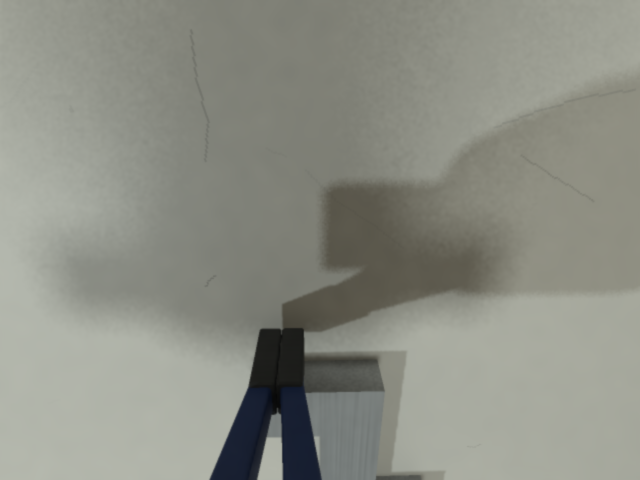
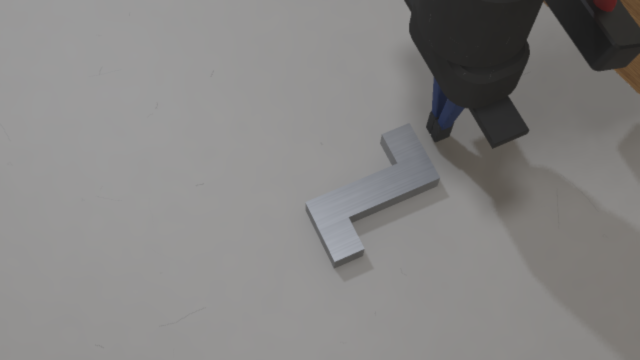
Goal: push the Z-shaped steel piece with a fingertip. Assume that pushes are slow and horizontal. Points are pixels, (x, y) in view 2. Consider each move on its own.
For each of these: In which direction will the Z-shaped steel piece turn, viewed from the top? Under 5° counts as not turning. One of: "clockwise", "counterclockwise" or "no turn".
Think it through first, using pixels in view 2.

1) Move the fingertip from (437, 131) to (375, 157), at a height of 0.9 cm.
Center of mass: (372, 194)
Looking along the push, its line passes 2.3 cm right of the center of mass.
Pushing on the right turns it counterclockwise.
Answer: counterclockwise

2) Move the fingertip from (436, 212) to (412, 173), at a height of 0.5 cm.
Center of mass: (372, 194)
Looking along the push, its line passes 3.2 cm right of the center of mass.
Pushing on the right turns it counterclockwise.
Answer: counterclockwise

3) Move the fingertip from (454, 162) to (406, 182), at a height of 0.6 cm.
Center of mass: (372, 194)
Looking along the push, its line passes 0.2 cm left of the center of mass.
That leaves almost no lever to turn it.
Answer: no turn
